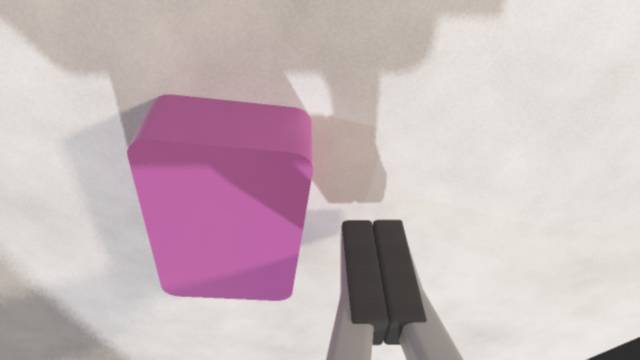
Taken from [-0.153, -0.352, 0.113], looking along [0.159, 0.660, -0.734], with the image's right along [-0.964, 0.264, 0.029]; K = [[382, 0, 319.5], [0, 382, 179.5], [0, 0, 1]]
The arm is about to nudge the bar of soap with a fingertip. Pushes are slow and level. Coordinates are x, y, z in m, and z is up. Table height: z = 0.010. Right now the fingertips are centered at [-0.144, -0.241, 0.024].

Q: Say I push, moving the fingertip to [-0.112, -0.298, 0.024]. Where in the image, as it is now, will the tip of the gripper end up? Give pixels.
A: [223, 132]

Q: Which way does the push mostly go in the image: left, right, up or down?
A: left

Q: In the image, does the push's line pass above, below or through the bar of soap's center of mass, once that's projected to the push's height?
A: Above it

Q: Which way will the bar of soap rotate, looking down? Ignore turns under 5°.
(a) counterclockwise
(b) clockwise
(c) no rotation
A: a

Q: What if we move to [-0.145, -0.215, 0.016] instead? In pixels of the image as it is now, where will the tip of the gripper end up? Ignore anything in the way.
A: [380, 254]

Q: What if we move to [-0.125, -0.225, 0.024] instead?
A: [330, 266]

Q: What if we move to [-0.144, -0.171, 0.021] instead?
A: [394, 315]

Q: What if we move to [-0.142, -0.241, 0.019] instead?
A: [362, 224]
